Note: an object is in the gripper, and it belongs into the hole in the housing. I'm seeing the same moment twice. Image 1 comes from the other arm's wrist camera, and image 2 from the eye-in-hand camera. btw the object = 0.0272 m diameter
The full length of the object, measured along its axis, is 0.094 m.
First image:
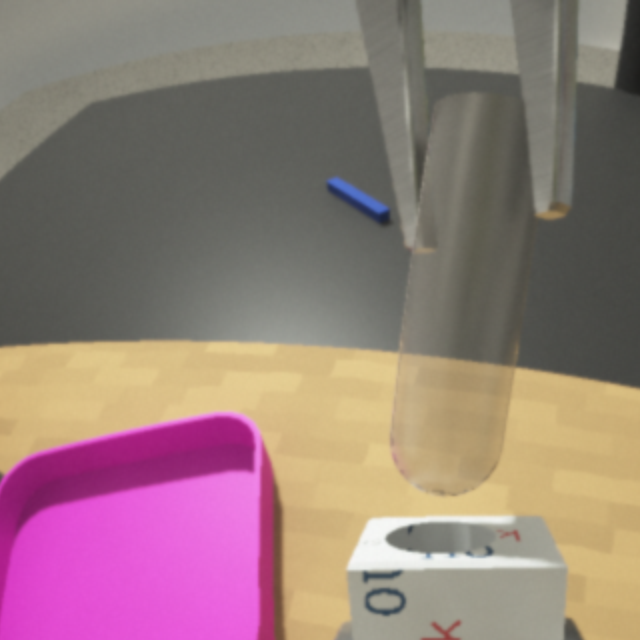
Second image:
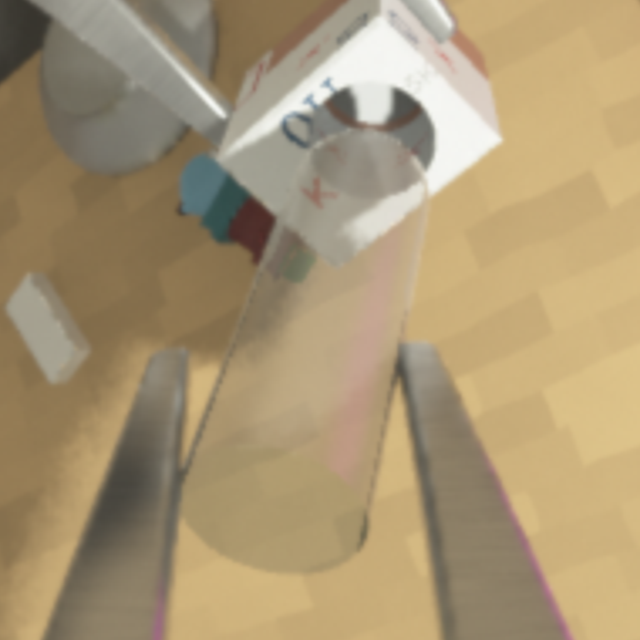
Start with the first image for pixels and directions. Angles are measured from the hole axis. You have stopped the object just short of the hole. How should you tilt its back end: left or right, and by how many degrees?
Left, 8°
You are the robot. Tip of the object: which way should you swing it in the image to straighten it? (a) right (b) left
a
